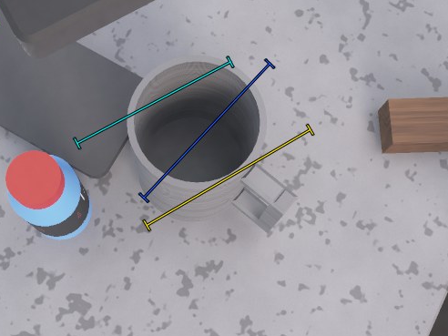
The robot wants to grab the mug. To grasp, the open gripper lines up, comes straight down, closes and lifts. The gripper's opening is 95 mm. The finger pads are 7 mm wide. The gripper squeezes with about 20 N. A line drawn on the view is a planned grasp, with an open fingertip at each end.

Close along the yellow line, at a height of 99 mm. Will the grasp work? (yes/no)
no
